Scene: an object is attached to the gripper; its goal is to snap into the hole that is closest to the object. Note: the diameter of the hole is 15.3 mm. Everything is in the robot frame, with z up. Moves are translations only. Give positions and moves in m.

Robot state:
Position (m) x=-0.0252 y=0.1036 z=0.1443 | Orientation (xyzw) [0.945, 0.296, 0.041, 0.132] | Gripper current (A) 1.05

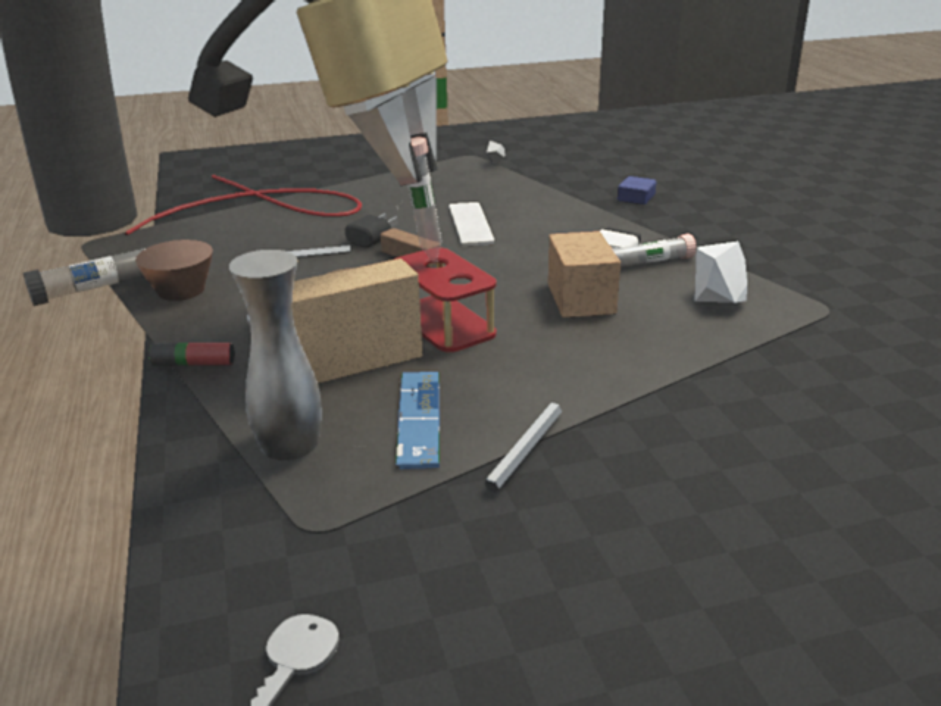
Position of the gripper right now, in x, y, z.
x=-0.0252 y=0.1036 z=0.1443

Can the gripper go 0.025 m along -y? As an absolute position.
x=-0.0252 y=0.0786 z=0.1443
